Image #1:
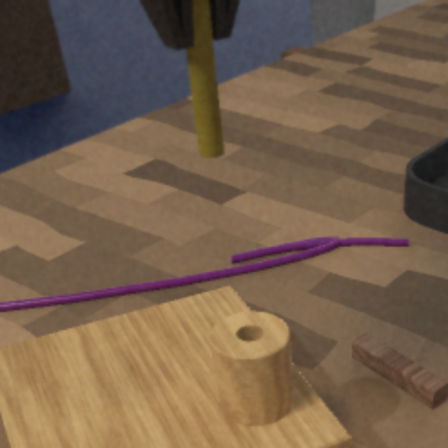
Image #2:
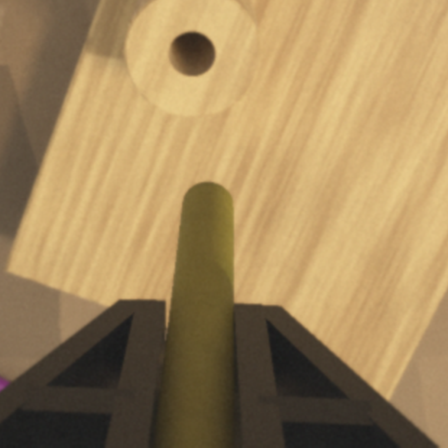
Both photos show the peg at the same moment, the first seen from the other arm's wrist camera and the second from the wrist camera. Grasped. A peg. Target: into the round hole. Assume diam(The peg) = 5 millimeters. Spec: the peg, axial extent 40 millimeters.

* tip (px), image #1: (211, 153)
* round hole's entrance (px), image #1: (249, 333)
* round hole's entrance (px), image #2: (192, 54)
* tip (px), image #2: (207, 205)
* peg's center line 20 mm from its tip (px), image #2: (201, 320)
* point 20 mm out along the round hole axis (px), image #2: (187, 99)
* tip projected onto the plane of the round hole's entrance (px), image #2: (210, 70)
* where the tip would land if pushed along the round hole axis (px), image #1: (235, 334)
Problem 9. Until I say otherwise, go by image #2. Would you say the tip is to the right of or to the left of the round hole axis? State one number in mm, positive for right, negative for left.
2.8
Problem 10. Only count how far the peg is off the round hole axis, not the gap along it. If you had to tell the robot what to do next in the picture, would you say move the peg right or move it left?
I'd say move it left.
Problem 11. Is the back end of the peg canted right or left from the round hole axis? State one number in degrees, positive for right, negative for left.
-1
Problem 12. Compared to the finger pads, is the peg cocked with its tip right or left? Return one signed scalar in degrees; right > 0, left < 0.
1
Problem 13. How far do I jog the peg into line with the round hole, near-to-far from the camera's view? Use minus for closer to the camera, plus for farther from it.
-2.2 mm
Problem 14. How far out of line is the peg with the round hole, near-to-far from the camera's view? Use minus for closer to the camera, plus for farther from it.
+2.2 mm
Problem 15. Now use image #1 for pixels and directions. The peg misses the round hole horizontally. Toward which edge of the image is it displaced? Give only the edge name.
left
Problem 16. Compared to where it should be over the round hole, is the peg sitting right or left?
left
